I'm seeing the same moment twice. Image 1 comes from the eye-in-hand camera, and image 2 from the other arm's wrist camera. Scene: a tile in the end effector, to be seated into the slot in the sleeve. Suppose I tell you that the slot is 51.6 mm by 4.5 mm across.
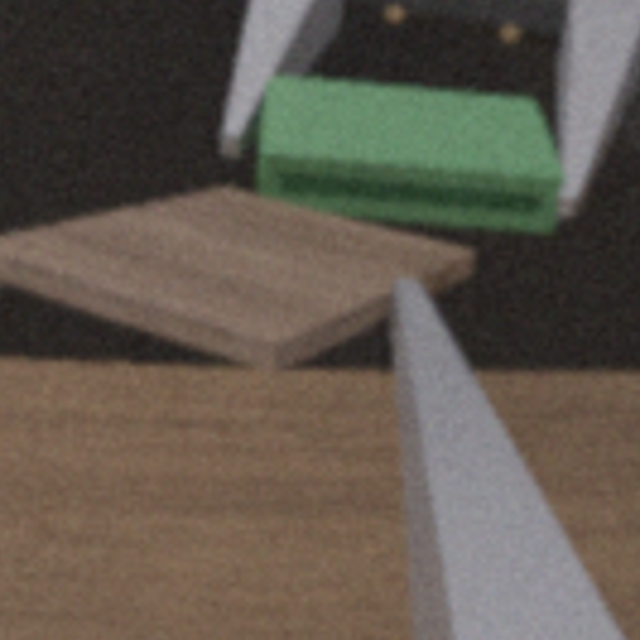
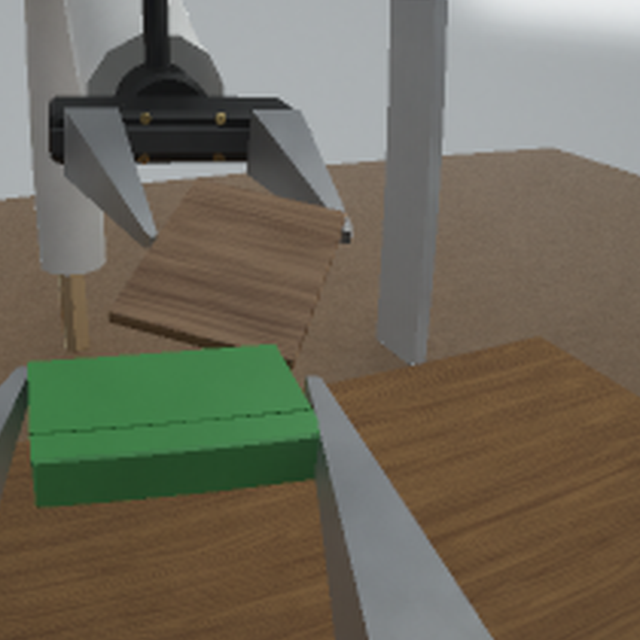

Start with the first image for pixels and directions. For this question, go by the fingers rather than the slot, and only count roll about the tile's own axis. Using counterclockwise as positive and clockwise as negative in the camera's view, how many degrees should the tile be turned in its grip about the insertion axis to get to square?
+4.6°

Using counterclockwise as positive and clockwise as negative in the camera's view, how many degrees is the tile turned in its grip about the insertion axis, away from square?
-4.6°

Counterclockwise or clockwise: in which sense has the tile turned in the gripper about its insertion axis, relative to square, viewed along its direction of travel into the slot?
Clockwise

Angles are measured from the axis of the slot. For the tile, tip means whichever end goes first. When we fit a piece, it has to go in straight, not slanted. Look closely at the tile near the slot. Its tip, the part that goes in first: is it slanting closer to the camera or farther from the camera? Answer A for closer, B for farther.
B

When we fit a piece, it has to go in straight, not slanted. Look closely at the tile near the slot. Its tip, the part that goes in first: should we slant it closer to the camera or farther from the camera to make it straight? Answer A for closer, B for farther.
A

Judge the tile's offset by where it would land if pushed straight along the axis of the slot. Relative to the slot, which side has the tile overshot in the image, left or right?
Left

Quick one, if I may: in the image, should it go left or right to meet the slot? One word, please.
right

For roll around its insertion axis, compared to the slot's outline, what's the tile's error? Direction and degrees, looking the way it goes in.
Counterclockwise 1.6°

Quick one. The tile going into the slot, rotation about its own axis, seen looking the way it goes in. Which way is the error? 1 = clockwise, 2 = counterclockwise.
2

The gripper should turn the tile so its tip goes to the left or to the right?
So the tip goes to the left.

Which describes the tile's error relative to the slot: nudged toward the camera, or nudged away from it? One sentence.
It's nudged toward the camera.

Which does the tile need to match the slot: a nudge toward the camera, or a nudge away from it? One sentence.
It needs a nudge away from the camera.

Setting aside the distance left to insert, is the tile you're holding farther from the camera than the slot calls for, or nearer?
Nearer
